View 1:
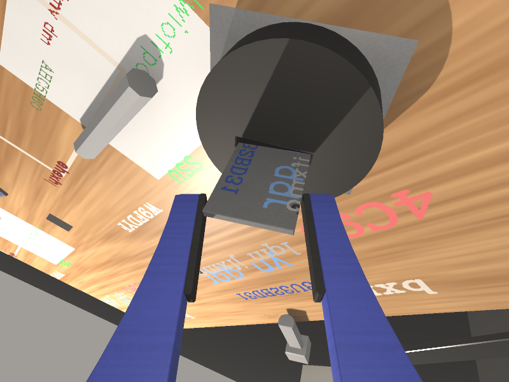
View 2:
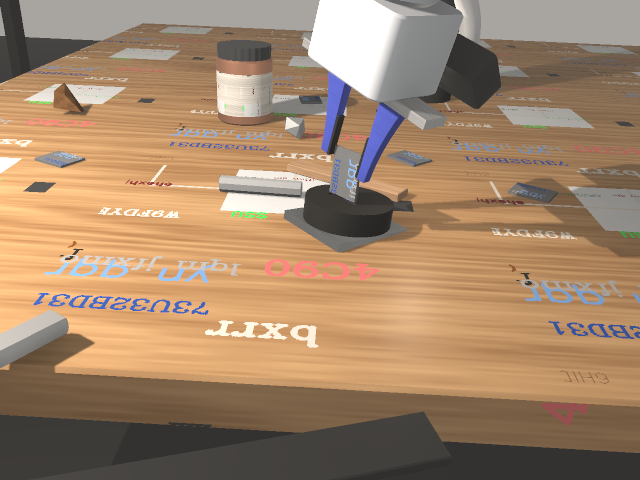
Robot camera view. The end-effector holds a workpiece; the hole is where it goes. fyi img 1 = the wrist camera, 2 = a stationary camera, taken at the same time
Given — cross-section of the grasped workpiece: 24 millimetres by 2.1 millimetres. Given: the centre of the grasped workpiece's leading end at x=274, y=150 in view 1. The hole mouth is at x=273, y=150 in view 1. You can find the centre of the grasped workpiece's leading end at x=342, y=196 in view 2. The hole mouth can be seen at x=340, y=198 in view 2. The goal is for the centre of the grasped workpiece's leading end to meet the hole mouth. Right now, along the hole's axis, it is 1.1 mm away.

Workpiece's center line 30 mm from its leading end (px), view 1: x=249, y=217
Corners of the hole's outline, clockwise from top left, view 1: x=236, y=137, x=312, y=154, x=309, y=163, x=236, y=146
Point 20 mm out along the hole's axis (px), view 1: x=257, y=190
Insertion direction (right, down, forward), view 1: [0.26, -0.67, 0.70]
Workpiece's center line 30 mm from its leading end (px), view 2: x=348, y=152
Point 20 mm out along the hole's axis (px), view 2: x=344, y=169
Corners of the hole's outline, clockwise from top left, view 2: x=327, y=192, x=331, y=191, x=355, y=204, x=351, y=205
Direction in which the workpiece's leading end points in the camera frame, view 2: [-0.12, 0.91, 0.39]
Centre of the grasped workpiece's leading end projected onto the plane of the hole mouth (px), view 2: x=342, y=198
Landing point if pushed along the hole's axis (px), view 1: x=274, y=148
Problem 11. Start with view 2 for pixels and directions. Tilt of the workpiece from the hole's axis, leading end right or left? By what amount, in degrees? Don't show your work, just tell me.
0 degrees
